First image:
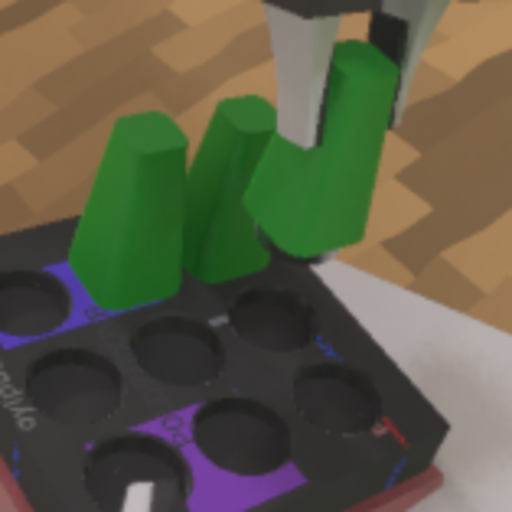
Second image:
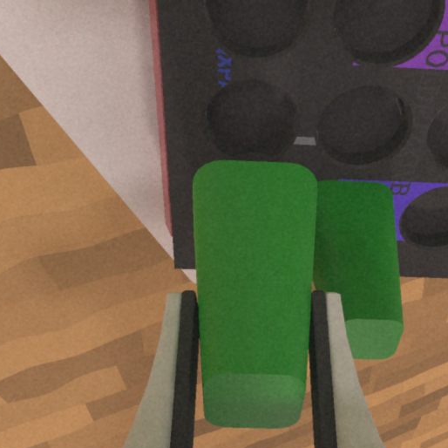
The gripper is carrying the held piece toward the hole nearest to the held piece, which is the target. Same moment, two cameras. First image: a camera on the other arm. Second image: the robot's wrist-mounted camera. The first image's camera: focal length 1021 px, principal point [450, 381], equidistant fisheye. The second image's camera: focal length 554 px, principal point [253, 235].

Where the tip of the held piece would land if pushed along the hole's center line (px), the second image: [253, 125]
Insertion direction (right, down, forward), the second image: [0.00, -0.67, 0.74]
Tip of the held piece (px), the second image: [253, 192]
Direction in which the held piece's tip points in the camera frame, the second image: [0.00, -0.67, 0.74]
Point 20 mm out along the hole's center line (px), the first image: [294, 253]
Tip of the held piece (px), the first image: [296, 236]
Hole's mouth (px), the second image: [250, 124]
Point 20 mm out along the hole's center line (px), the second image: [250, 176]
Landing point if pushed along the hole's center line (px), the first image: [270, 317]
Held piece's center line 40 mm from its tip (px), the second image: [253, 366]
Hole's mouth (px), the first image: [273, 317]
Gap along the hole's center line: 24.8 mm
